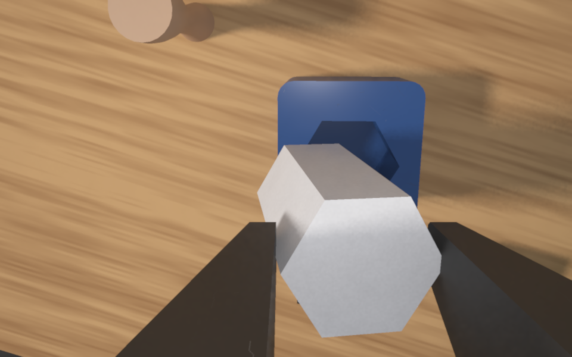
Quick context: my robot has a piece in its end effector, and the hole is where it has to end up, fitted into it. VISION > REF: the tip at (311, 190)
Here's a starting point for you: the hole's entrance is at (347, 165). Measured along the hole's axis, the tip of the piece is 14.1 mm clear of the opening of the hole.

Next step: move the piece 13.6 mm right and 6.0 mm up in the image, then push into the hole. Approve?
No. Tilt the piece's tail end 11° left, pivoting on its tip. Then make that move, and push it straight in.
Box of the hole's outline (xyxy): [298, 120, 396, 208]
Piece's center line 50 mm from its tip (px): (347, 242)
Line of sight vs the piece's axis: 19°
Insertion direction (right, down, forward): [0.06, -0.26, 0.96]
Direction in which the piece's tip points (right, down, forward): [-0.14, -0.25, 0.96]
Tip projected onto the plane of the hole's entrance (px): (311, 180)
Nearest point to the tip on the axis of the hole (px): (349, 174)
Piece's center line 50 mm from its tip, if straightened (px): (308, 244)
